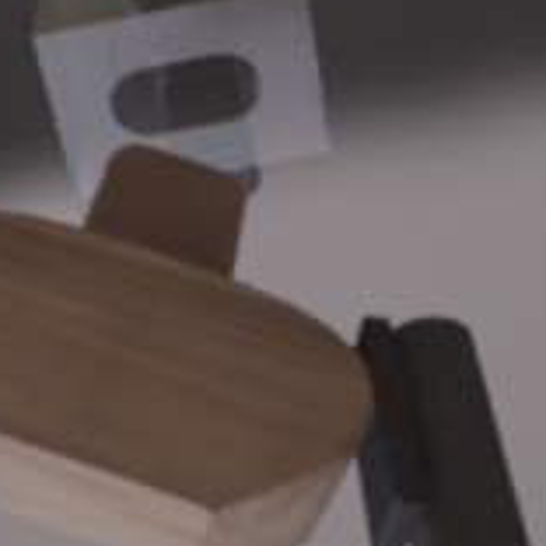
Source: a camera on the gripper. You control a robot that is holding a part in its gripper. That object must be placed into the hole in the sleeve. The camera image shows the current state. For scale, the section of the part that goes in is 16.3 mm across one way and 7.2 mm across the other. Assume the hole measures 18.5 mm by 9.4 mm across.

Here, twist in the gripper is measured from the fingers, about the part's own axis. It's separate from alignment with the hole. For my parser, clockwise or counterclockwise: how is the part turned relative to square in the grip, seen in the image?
clockwise
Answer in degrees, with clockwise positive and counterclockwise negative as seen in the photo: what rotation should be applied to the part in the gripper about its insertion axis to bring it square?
-13.9°
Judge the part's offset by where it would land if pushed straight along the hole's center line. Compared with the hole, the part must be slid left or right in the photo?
Right
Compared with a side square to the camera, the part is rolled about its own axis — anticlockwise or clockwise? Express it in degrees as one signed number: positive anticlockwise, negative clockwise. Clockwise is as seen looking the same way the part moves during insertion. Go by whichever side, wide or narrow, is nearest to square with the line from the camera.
-2.4
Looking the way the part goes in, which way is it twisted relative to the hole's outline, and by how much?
Clockwise, 26.8°
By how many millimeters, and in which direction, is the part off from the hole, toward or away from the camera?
4 mm away from the camera
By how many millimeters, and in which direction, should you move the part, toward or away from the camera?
4 mm toward the camera
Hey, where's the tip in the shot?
(177, 181)
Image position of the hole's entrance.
(185, 95)
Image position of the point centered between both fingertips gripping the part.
(119, 348)
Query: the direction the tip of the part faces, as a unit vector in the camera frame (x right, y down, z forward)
[0.21, -0.46, 0.86]
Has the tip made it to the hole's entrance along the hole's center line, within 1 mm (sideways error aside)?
No
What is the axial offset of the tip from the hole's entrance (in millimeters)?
13 mm
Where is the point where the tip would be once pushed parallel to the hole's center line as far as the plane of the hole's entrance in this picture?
(172, 125)
